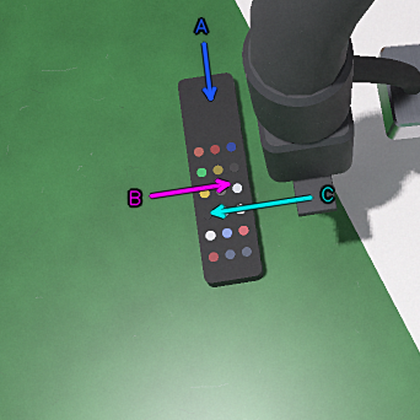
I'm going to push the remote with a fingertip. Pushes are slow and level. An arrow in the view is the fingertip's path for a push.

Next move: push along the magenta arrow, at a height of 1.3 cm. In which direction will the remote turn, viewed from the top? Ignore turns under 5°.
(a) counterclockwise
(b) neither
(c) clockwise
a
